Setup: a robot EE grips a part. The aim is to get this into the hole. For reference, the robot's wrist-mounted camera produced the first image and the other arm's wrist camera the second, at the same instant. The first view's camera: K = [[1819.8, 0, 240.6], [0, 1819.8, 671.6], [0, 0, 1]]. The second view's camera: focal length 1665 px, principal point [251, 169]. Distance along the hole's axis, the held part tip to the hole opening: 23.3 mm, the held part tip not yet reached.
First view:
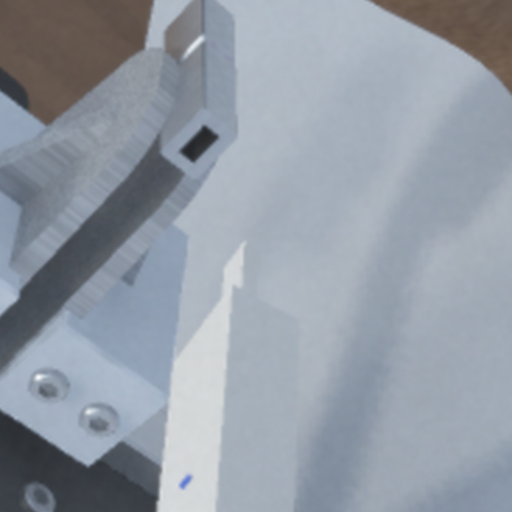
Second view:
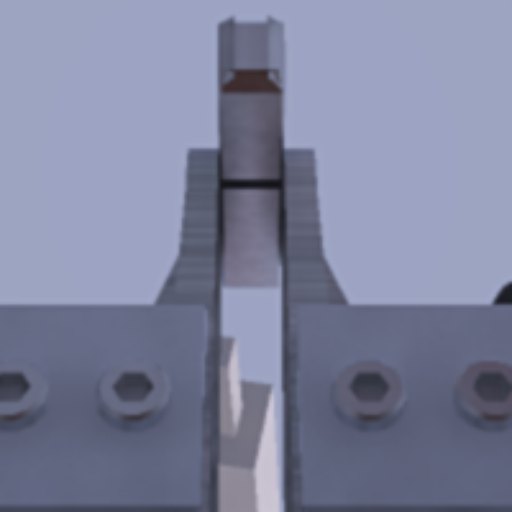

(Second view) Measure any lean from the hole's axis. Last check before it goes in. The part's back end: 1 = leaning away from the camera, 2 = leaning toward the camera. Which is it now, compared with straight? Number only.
2

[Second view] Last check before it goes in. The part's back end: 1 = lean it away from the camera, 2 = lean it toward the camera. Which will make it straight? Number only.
1

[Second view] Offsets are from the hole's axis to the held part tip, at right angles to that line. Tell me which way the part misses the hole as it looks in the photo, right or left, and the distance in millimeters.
Left, 3 millimeters

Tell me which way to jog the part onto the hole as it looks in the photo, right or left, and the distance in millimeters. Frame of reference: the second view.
Right, 3 millimeters

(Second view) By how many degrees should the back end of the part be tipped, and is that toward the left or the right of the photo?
2.2°, toward the left.

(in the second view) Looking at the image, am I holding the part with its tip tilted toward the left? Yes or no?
Yes

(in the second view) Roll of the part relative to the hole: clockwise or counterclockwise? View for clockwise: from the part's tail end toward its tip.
counterclockwise

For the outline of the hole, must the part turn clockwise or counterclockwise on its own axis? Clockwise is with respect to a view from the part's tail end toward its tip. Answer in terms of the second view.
clockwise

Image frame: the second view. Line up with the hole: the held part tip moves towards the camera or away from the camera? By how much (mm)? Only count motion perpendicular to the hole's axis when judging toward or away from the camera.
towards, 3 mm

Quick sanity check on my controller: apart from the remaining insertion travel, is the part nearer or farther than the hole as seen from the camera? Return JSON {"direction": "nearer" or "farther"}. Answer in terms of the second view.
{"direction": "farther"}
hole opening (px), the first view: [199, 144]
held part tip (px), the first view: [241, 257]
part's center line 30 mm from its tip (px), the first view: [228, 445]
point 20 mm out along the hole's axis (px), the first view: [199, 244]
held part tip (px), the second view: [223, 351]
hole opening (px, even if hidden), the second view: [251, 254]
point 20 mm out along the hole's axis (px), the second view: [251, 363]
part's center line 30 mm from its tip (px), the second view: [236, 488]
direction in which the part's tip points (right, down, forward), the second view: [-0.04, -0.63, -0.78]
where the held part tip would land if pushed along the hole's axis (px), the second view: [220, 224]
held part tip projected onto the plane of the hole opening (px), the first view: [238, 139]

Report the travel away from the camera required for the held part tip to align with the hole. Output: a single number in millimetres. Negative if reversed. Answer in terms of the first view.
1
